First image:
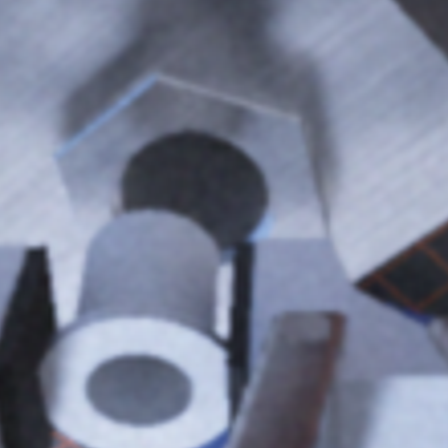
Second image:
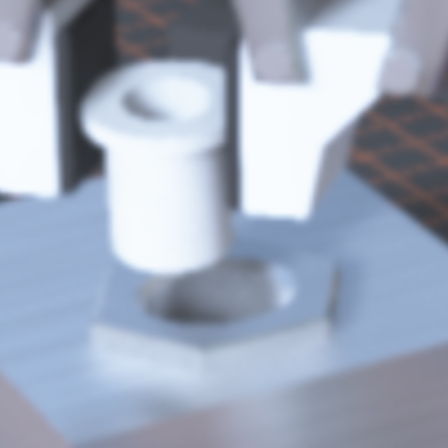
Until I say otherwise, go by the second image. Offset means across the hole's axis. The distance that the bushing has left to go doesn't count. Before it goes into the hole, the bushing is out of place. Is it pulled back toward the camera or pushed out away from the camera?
Pulled back

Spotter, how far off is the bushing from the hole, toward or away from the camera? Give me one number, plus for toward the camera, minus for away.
+1.5 mm

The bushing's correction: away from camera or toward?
Away from the camera.

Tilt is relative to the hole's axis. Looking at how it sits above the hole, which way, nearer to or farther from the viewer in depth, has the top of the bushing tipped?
Toward the viewer

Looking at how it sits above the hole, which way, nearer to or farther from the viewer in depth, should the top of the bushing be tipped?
Away from the viewer

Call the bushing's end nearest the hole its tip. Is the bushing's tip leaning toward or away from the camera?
It's leaning away from the camera.

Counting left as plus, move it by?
-4.6 mm
